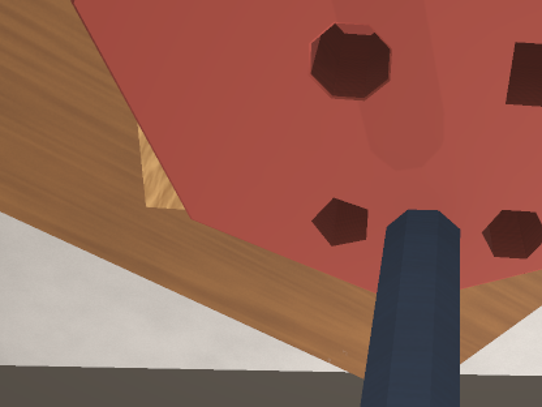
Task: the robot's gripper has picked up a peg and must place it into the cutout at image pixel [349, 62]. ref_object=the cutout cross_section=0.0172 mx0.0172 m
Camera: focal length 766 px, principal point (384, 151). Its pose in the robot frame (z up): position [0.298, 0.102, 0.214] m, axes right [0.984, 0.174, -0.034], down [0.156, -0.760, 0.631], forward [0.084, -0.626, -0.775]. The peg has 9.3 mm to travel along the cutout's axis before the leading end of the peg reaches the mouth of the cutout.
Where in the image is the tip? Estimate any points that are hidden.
(423, 237)
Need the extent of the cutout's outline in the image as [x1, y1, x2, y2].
[310, 24, 389, 98]
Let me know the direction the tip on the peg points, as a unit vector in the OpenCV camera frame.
[0.09, -0.49, 0.87]
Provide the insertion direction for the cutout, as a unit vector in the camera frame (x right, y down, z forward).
[0.02, -0.49, 0.87]
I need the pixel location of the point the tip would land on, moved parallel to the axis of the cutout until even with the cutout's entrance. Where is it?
(422, 215)
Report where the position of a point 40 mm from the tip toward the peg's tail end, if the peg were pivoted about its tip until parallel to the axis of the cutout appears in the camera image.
(427, 362)
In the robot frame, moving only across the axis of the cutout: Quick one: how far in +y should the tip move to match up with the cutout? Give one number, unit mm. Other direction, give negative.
+35.7
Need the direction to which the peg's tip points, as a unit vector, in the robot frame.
[0.08, -0.16, -0.98]
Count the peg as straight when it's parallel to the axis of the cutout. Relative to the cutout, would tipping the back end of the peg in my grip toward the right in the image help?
Yes
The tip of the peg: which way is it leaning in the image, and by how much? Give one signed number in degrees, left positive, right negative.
-4°
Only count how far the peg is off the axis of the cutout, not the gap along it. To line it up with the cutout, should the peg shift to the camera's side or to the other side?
the camera's side
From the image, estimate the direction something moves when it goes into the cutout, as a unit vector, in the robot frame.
[0.02, -0.17, -0.98]
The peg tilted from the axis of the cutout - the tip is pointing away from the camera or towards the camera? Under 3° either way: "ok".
ok
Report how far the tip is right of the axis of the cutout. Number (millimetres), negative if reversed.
+18.1
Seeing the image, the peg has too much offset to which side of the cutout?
The right
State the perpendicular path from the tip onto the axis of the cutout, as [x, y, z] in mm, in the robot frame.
[-23.7, 35.7, -6.7]
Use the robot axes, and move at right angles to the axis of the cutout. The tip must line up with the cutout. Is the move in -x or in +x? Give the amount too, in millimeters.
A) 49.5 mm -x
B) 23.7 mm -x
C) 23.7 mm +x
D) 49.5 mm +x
B
